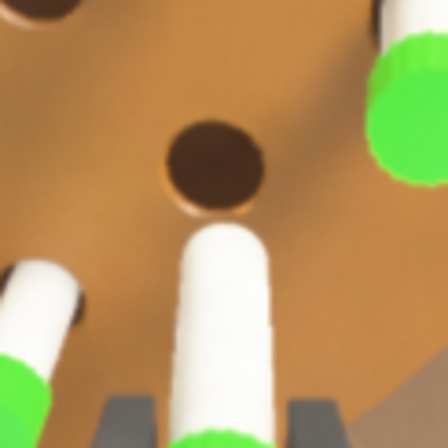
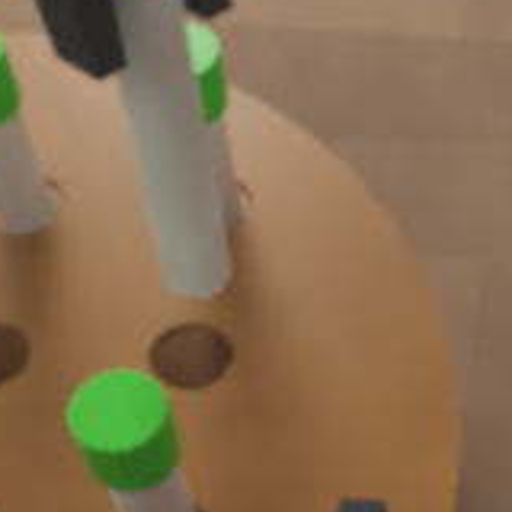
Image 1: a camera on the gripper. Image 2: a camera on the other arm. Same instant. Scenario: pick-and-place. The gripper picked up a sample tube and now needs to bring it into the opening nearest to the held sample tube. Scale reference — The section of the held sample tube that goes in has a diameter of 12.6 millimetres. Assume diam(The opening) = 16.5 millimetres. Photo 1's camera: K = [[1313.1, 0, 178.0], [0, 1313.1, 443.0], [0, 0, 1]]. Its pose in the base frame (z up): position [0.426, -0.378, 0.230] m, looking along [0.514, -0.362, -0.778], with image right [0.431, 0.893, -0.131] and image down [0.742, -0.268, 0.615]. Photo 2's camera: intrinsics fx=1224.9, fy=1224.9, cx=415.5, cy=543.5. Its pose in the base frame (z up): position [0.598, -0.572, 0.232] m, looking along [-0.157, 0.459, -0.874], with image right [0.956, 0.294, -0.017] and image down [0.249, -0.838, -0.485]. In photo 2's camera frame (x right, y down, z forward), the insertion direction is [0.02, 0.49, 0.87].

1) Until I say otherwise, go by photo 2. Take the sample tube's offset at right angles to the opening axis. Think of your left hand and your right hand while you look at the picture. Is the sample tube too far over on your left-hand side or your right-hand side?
It's too far over on the right-hand side.
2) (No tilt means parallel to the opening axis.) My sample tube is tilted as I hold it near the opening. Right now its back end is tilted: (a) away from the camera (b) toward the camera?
a
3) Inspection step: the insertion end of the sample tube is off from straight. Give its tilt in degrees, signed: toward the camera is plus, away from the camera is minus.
7°
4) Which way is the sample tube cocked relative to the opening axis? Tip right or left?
left
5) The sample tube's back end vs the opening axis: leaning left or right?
right
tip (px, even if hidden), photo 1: (224, 260)
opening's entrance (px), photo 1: (213, 170)
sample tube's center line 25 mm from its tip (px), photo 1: (222, 339)
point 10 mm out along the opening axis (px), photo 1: (206, 199)
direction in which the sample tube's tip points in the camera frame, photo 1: [0.04, -0.54, 0.84]
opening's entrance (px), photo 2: (191, 355)
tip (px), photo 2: (198, 277)
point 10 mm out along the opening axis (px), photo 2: (182, 324)
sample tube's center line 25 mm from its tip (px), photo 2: (174, 164)
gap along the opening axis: 22.7 mm
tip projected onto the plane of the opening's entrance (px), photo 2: (217, 352)
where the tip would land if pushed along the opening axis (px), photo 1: (238, 191)
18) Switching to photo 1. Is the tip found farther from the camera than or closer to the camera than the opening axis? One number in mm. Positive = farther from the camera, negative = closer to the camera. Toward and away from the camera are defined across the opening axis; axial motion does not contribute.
+2.6
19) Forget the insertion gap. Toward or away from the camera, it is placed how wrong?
Too far away from the camera
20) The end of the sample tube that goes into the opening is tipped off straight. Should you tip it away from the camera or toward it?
toward
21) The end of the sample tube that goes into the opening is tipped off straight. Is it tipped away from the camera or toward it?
away
